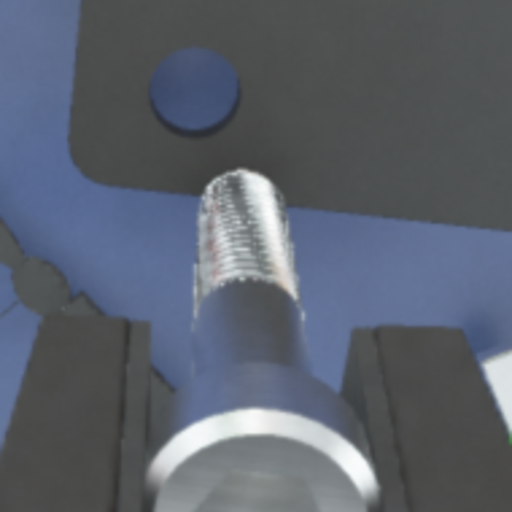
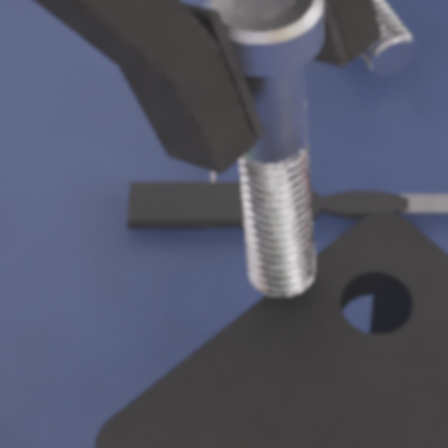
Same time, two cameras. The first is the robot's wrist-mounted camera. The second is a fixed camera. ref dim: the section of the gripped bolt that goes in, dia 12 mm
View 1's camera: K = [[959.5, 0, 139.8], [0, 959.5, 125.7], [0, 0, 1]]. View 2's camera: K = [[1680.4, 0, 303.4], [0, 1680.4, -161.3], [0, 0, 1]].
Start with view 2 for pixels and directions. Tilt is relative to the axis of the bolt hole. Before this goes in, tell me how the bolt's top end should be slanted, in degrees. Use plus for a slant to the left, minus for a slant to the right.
-4.3°

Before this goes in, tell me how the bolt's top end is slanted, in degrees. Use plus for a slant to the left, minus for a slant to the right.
+4.3°

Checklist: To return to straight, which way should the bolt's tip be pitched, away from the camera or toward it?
The tip should be pitched 5.8° away from the camera.

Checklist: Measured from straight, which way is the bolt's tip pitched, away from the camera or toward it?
The tip is pitched 5.8° toward the camera.

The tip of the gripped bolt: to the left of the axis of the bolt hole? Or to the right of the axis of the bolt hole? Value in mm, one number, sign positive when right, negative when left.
-16.8

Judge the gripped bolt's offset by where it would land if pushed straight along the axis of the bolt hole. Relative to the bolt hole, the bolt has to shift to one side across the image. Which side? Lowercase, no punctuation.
right

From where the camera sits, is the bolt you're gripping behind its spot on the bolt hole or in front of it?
Behind

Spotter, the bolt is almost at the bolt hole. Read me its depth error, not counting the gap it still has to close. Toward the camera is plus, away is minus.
-4.1 mm

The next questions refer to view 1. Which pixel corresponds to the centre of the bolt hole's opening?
(194, 93)

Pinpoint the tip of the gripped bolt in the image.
(241, 208)

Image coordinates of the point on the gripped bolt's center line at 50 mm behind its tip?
(254, 421)

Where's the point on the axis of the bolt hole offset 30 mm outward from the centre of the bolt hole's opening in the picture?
(198, 135)

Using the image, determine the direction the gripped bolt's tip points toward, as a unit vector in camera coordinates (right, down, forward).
[0.08, -0.30, 0.95]

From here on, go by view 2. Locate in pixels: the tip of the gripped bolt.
(282, 272)

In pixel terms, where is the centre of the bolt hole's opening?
(376, 302)

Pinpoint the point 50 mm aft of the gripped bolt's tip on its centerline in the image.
(267, 61)

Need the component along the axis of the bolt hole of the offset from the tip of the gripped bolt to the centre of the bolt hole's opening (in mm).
0.8 mm

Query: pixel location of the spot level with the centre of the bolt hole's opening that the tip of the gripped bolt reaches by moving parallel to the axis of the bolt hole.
(282, 275)

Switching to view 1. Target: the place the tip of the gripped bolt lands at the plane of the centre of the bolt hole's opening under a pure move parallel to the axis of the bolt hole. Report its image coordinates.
(241, 207)

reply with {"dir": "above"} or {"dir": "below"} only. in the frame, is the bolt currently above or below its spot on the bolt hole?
{"dir": "below"}
